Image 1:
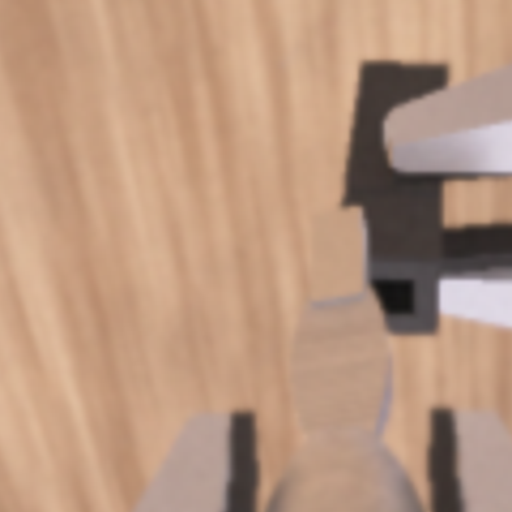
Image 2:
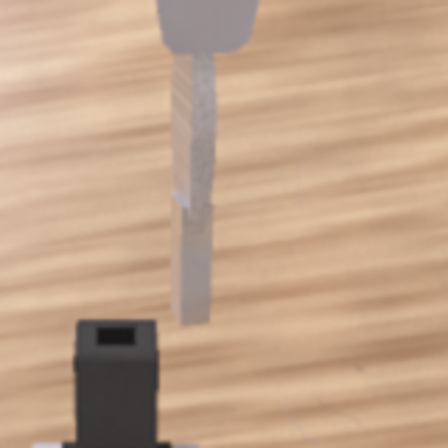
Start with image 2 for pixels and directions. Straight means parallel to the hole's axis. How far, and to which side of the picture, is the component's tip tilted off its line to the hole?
2° to the right
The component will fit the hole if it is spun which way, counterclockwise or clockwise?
clockwise
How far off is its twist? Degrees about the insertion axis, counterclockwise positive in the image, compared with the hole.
+11
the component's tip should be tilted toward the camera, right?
yes
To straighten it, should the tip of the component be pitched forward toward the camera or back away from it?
The tip should be pitched forward toward the camera.
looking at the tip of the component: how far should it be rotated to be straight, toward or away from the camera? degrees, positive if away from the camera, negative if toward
-5°
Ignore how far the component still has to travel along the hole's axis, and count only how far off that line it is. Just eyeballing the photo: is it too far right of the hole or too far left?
It's too far right.
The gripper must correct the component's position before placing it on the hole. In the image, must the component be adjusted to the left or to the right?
To the left
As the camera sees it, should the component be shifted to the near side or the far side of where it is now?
the near side
